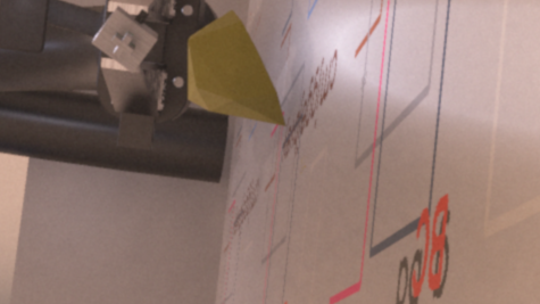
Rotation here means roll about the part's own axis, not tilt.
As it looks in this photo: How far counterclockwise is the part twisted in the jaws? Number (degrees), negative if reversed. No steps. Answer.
-29

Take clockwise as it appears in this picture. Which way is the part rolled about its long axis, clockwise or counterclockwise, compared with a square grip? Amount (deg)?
Clockwise, 29 deg

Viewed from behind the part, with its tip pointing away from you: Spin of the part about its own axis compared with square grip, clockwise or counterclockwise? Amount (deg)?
Counterclockwise, 29 deg

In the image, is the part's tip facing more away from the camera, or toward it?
Toward
